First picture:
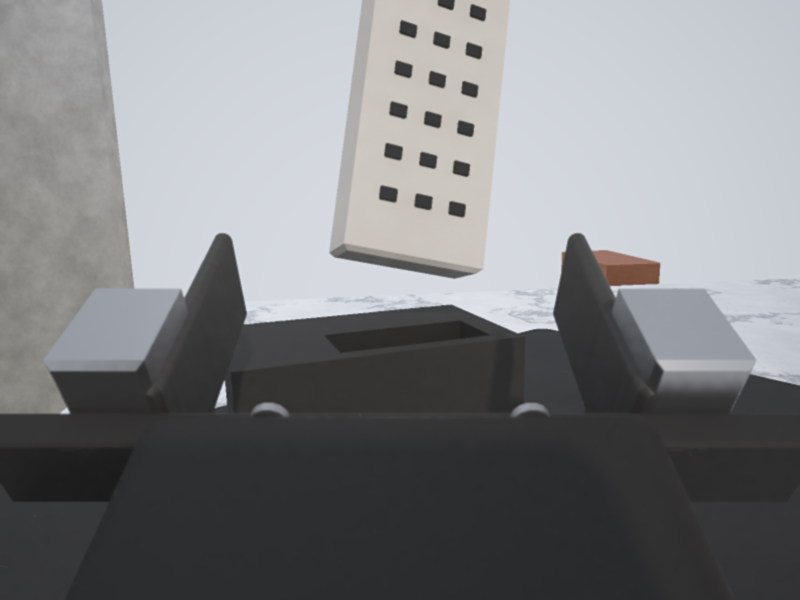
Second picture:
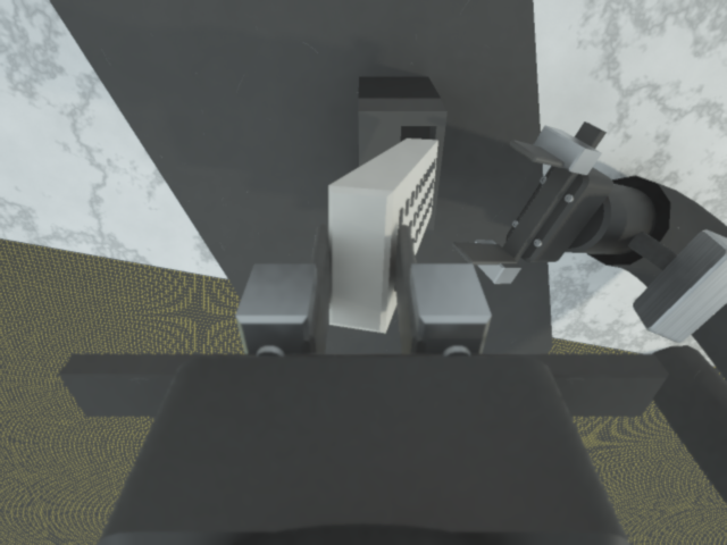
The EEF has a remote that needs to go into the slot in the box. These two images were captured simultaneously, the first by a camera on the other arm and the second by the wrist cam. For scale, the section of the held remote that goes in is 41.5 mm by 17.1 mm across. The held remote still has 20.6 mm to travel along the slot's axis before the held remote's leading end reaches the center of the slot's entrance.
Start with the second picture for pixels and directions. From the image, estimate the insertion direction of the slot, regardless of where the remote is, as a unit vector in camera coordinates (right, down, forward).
[0.00, -0.60, 0.80]

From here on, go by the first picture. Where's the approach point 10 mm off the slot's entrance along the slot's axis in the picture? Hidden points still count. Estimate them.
x=405, y=301

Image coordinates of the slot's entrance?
x=406, y=335

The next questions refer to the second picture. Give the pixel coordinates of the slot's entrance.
x=416, y=163

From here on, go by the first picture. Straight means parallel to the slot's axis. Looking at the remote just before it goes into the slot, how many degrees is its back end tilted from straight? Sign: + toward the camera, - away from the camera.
-18°

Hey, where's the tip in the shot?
x=405, y=265

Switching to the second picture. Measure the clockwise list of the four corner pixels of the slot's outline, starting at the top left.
x=401, y=126, x=436, y=126, x=429, y=196, x=397, y=196

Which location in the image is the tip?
x=419, y=176

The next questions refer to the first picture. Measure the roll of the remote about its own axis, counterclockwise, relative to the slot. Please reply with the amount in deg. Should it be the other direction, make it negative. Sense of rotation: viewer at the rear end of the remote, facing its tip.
0

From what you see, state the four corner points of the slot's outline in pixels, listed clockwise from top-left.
x=323, y=335, x=460, y=320, x=491, y=335, x=340, y=353

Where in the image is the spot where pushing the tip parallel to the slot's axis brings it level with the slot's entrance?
x=406, y=335

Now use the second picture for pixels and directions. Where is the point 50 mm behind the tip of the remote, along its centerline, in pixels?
x=406, y=195

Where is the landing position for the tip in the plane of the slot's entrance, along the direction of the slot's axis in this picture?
x=416, y=163

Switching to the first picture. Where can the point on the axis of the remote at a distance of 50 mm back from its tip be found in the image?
x=424, y=101

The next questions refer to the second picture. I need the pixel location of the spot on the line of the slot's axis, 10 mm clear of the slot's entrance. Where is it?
x=417, y=169

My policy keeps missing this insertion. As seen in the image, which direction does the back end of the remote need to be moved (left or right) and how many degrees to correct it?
Right, 9 degrees

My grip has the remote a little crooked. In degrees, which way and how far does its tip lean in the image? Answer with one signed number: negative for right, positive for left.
-9°
